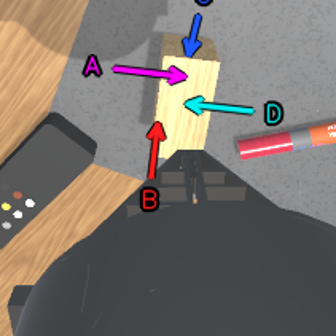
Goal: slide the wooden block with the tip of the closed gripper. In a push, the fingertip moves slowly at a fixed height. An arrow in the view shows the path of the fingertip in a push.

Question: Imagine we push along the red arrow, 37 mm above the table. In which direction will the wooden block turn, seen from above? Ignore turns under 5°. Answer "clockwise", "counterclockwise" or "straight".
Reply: clockwise
